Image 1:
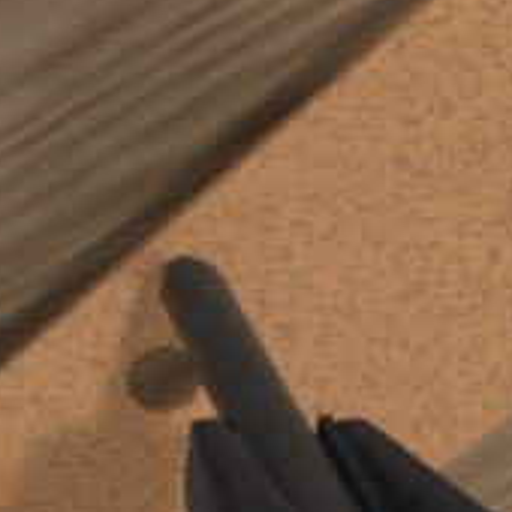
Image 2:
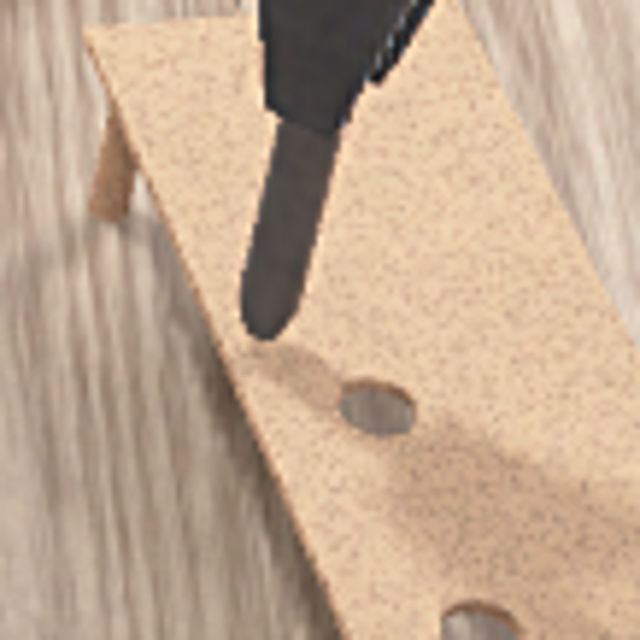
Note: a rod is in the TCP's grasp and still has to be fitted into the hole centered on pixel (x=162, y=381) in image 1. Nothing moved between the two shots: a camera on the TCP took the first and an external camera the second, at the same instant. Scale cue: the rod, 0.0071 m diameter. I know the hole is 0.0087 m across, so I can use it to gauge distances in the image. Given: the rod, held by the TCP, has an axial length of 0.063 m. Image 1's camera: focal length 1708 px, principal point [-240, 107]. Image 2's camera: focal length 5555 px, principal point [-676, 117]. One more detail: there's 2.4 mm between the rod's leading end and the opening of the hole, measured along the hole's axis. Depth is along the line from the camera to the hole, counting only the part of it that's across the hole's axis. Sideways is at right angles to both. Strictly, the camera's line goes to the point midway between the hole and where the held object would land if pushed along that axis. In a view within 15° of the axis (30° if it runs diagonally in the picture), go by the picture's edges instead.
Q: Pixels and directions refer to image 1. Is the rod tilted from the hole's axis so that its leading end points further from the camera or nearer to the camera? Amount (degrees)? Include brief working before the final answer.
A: Leading end at [183, 272]
30 mm back along its center line: [257, 411]
If it were straight, that would be at [257, 414]
The difference has a component of 2.2 px nearer to the camera
At about 9.11 px/mm, that's 2.2 / 9.11 = 0.2 mm
Its rear end leans asin(0.2 / 30) = 0° that way
Final answer: 0°

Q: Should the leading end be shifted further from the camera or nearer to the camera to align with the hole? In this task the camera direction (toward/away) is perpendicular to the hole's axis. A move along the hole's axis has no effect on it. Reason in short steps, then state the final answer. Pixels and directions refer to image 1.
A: Image 1: leading end at [183, 272], hole at [162, 381]
Image 2: leading end at [262, 327], hole at [378, 406]
Let g be the gap along the axis, d the offset away from image 1's camera, and s the offset to the right in image 1
s ≈ 7.3 mm
In image 1 it looks -10.1 mm out along the axis: 0.53 g + 0.84 d - 0.03 s = -10.1
In image 2 it looks 5.0 mm out along the axis: 0.73 g + 0.12 d + 0.67 s = 5.0
Solving: g = 2.3 mm, d = -13.2 mm
Final answer: Further

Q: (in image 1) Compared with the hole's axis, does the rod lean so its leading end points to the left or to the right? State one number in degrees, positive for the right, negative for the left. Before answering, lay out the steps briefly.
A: Leading end at [183, 272]
30 mm back along its center line: [257, 411]
If it were straight, that would be at [257, 414]
The difference has a component of 1.6 px to the right
At about 10.82 px/mm, that's 1.6 / 10.82 = 0.1 mm
Its rear end leans asin(0.1 / 30) = 0° that way
Final answer: 0

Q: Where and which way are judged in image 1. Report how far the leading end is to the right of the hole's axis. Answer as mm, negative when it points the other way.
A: 7.3

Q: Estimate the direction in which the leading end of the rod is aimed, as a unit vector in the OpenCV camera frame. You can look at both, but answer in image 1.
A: [0.00, -0.35, 0.94]

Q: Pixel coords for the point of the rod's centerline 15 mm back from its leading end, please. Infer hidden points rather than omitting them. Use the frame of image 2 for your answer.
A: [286, 227]

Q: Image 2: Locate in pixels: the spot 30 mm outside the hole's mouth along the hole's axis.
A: [433, 205]

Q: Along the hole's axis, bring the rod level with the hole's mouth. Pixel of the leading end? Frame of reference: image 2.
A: [258, 343]

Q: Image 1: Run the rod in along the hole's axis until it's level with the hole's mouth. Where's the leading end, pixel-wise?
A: [178, 263]
